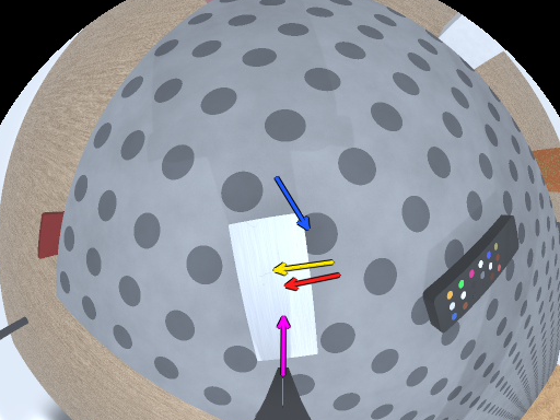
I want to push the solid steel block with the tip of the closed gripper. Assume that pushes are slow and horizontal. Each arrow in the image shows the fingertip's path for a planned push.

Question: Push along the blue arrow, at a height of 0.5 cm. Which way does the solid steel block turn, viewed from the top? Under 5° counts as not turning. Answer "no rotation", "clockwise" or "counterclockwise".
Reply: clockwise

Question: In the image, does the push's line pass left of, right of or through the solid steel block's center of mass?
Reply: Right of it

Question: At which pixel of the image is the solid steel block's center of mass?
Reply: [277, 290]

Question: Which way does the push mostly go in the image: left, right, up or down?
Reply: down

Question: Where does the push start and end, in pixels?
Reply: From [276, 178] to [307, 227]
